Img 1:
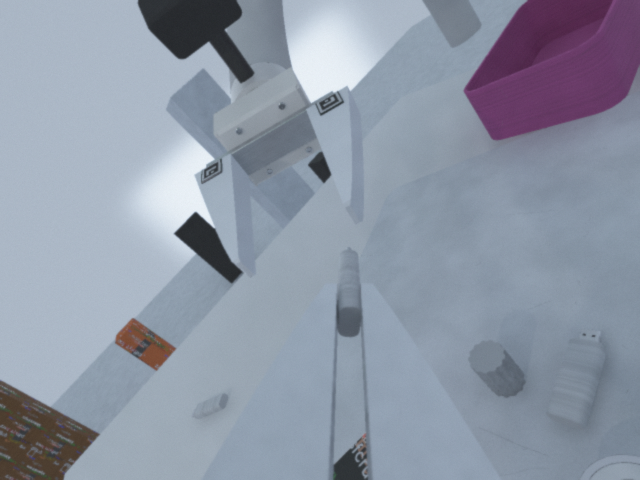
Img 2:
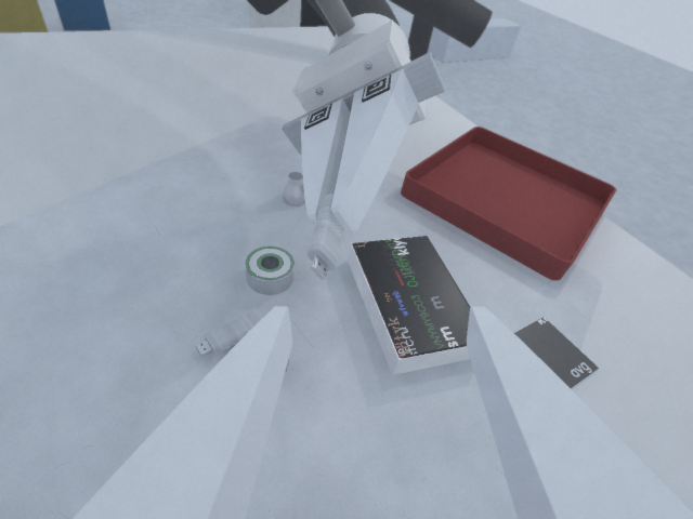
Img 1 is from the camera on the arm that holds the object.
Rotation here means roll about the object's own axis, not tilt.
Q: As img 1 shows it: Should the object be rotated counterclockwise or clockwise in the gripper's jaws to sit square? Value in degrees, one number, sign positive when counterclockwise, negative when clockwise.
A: 5

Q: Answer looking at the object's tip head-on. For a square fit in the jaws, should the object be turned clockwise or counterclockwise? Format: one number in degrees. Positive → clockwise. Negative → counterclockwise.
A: 5

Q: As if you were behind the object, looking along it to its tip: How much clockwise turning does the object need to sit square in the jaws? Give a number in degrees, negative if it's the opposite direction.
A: -5
